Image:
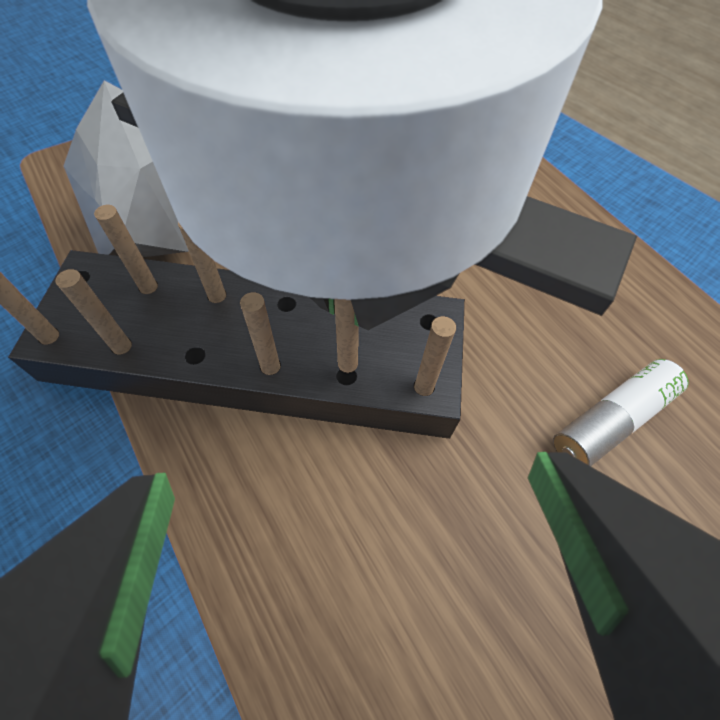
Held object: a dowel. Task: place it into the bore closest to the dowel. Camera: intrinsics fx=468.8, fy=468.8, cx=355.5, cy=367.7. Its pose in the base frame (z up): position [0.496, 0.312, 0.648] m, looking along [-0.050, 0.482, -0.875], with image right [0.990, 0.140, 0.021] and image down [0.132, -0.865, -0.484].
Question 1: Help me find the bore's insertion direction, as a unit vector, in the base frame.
[0.00, 0.00, -1.00]
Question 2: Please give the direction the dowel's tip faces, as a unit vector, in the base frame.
[0.01, 0.00, -1.00]
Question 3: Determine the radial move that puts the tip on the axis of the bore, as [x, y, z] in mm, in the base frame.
[-0.3, -1.0, 0.0]
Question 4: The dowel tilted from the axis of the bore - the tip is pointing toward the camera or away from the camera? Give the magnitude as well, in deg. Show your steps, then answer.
If it were straight, the dowel would be seen about 30° from end-on
It's seen about 30° from end-on
Its back end leans 30 - 30 = 0°
So: 0 degrees
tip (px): (347, 363)
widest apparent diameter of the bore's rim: 20 px
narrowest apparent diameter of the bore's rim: 18 px
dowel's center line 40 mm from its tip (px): (346, 303)
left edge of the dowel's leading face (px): (337, 363)
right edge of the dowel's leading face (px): (357, 363)
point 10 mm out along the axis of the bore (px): (346, 364)
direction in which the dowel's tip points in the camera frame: [-0.01, 0.49, 0.87]
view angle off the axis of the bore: 28 degrees
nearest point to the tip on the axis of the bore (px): (346, 365)
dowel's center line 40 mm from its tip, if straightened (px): (348, 303)
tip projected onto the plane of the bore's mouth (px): (347, 373)
